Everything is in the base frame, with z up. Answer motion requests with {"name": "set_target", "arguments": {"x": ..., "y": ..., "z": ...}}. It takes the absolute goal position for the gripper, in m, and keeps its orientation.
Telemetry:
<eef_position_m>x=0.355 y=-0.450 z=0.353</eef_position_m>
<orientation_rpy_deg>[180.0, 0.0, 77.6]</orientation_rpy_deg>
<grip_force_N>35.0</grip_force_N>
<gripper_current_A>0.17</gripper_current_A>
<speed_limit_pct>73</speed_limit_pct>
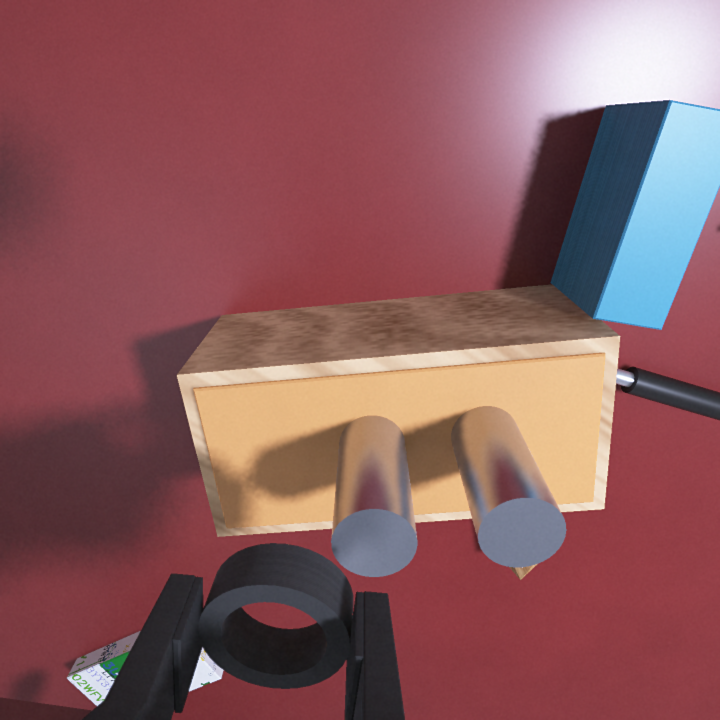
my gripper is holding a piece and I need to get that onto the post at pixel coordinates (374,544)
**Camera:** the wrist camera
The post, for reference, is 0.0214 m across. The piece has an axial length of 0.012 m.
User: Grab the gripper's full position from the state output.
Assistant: x=0.355 y=-0.450 z=0.353
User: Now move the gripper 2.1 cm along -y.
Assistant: {"name": "set_target", "arguments": {"x": 0.355, "y": -0.471, "z": 0.353}}
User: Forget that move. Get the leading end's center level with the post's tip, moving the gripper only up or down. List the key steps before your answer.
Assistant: Now at x=0.355 y=-0.450 z=0.353
Move by x=0.000 y=0.000 z=-0.012
x: 0.355 + 0.000 = 0.355
y: -0.450 + 0.000 = -0.450
z: 0.353 - 0.012 = 0.341
Final answer: {"name": "set_target", "arguments": {"x": 0.355, "y": -0.450, "z": 0.341}}
